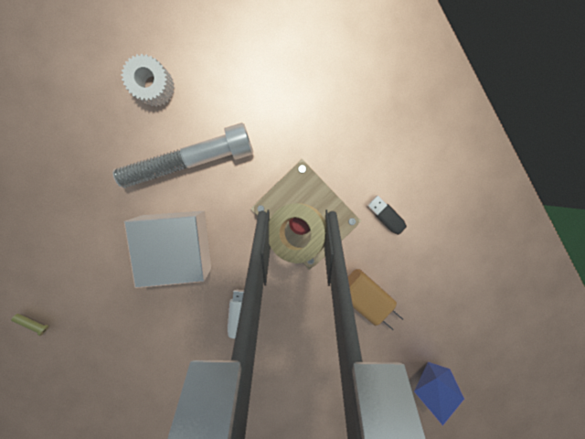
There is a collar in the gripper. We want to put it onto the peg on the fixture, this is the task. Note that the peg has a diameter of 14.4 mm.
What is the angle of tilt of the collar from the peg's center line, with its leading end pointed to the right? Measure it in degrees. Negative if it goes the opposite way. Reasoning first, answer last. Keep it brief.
Leading end at (299, 232)
10 mm back along its center line: (294, 233)
If it were straight, that would be at (299, 233)
The difference has a component of 5.4 px to the left
At about 1.93 px/mm, that's 5.4 / 1.93 = 2.8 mm
Its tail end leans asin(2.8 / 10) = 16° that way, so its leading end points to the right
=> 16

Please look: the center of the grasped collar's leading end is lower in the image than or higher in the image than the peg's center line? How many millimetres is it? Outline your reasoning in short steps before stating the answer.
Leading end at (299, 232), peg at (301, 222)
Gap along the axis ≈ 4.5 mm
Pushed straight on, it lands at (299, 231)
Its miss has a component of 8.9 px toward the bottom of the picture
Scale that way ≈ 1.76 px/mm
Offset = 8.9 / 1.76 = 5.1 mm
=> Lower, 5.1 mm

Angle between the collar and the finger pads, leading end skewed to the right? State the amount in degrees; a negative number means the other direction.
16

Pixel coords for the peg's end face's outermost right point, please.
(310, 222)

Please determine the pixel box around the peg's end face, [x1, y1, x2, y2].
[292, 213, 310, 231]

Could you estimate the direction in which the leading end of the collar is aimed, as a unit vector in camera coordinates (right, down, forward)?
[0.30, -0.05, 0.95]

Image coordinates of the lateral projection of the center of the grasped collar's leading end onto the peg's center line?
(301, 223)
